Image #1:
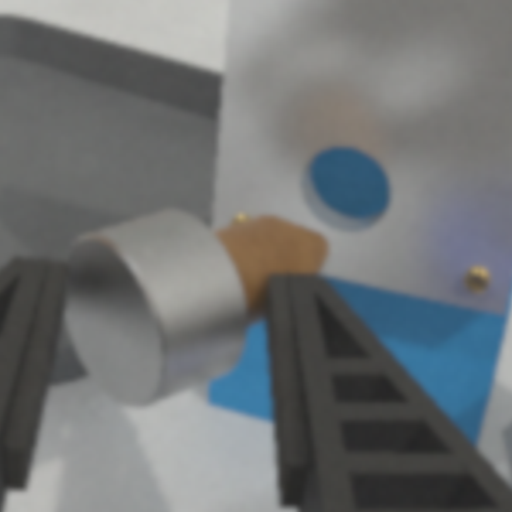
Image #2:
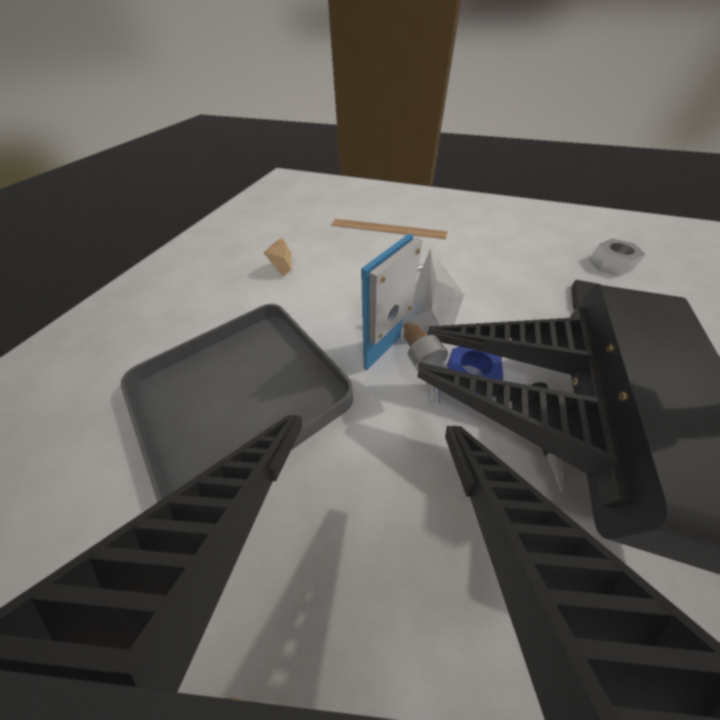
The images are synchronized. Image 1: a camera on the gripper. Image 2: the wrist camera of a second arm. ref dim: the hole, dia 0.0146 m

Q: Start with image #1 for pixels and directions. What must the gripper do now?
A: Swing the held part's back end 29 degrees right, pivoting on its tip. Move the held part 3.7 mm toward the top of the picture. Then push it straight in.
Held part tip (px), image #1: [319, 245]
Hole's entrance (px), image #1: [345, 189]
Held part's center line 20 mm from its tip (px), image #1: [214, 285]
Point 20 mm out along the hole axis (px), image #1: [308, 246]
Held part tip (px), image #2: [406, 324]
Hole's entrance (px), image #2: [393, 313]
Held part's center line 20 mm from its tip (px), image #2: [419, 343]
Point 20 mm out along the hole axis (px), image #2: [416, 325]
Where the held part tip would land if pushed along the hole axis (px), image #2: [392, 317]
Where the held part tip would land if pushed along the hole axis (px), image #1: [341, 210]

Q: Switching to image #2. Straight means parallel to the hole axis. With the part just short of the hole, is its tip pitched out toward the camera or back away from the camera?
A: Back away from the camera

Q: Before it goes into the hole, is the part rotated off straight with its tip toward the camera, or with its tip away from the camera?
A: It's rotated with its tip away from the camera.

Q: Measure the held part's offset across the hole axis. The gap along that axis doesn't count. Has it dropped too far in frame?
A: Yes

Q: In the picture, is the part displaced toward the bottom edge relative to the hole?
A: Yes
